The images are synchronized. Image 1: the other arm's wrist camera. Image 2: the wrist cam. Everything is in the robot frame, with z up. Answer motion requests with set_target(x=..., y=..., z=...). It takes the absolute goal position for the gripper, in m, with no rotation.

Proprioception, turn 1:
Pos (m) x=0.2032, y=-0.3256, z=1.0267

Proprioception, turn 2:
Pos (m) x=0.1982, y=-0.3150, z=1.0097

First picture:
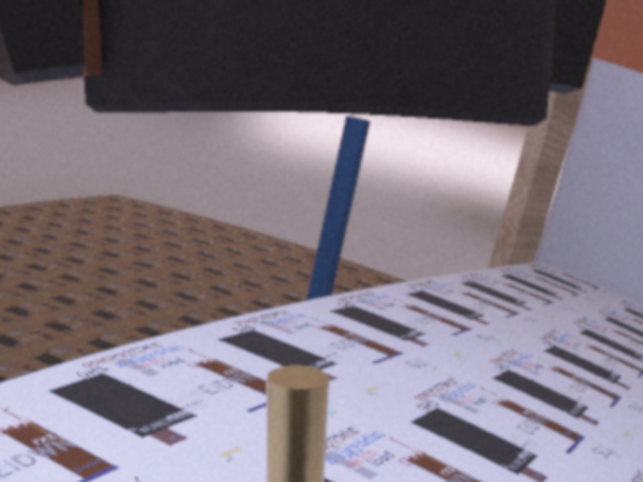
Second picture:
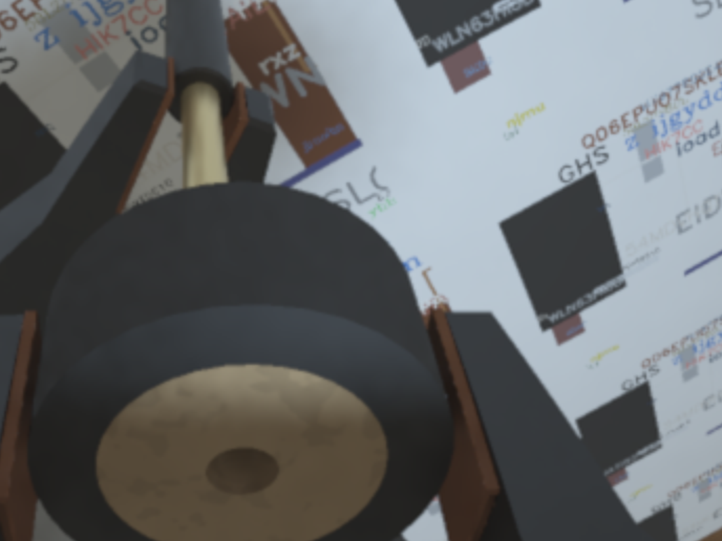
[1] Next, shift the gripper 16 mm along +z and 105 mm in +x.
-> set_target(x=0.3032, y=-0.3150, z=1.0257)

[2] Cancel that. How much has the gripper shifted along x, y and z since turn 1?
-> x=-0.0050, y=0.0106, z=-0.0170
